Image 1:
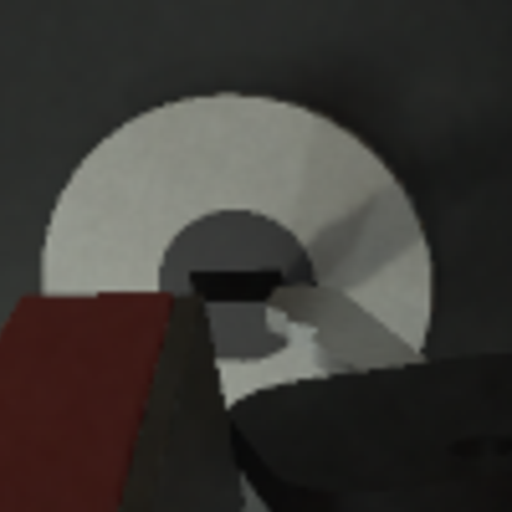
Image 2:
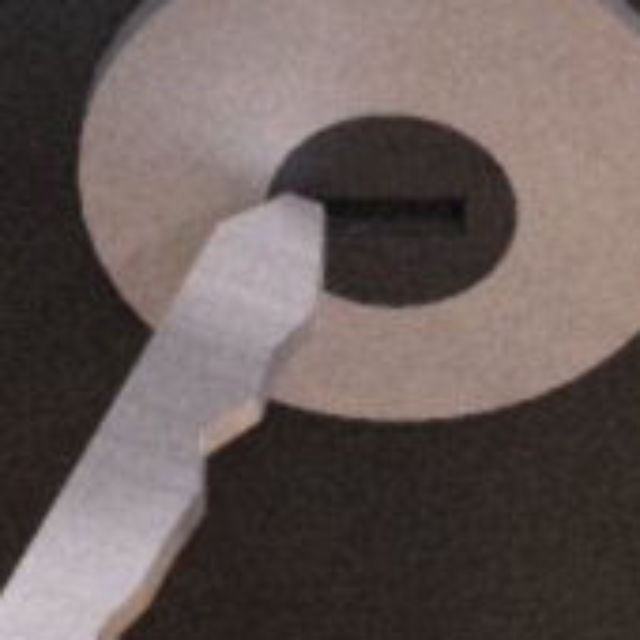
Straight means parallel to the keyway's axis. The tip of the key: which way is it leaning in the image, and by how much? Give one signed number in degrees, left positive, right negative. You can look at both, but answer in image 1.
23°
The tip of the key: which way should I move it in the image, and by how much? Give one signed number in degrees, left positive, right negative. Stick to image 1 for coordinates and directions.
-23°
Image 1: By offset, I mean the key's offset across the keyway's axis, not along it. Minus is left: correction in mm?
-4.2 mm
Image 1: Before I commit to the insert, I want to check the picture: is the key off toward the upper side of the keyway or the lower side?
It's off toward the lower side in the picture.
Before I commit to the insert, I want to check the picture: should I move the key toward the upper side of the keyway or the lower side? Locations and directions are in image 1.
Move it toward the upper side in the picture.
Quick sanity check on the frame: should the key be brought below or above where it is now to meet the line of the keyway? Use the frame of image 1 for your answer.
Above
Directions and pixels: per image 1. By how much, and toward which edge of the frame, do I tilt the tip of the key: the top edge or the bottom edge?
2° toward the top edge
